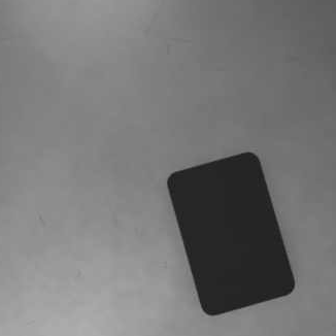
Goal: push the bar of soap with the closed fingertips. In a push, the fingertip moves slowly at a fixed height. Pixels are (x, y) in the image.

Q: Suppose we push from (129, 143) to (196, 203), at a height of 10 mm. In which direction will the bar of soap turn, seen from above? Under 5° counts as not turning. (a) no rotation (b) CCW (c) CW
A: a
